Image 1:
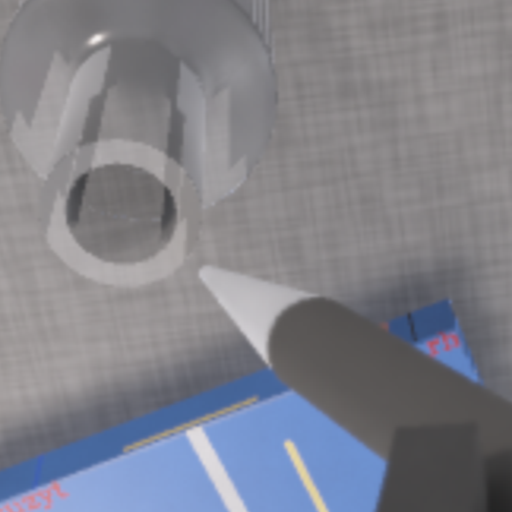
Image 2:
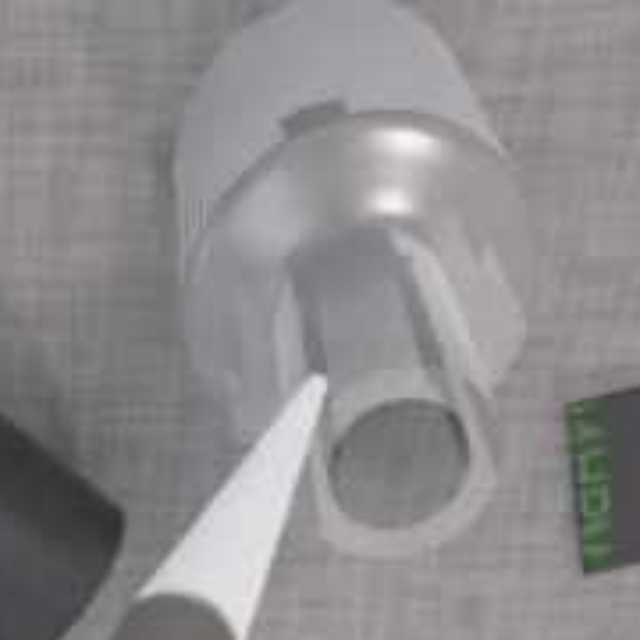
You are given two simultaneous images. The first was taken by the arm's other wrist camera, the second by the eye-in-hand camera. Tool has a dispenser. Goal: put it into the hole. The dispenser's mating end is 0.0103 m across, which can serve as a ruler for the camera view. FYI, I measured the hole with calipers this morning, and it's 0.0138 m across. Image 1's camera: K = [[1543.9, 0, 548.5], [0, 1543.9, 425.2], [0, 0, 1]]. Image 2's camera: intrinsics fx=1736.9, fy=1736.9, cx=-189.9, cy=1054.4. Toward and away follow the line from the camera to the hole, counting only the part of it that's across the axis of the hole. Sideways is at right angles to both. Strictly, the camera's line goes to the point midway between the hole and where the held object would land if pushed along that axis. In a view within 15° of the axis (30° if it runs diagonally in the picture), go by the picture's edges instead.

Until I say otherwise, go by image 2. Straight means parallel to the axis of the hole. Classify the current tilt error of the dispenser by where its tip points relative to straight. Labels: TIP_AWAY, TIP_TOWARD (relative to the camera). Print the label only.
TIP_TOWARD

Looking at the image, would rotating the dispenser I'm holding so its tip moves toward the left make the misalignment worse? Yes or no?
No

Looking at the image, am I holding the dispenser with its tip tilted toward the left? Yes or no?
No

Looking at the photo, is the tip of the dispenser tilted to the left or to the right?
To the right.

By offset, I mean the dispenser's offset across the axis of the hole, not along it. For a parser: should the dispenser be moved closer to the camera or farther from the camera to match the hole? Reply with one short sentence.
It should be moved farther from the camera.

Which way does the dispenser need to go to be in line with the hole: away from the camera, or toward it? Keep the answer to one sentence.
It needs to go away from the camera.

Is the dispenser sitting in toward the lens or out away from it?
in

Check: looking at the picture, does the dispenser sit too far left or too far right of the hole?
Too far left
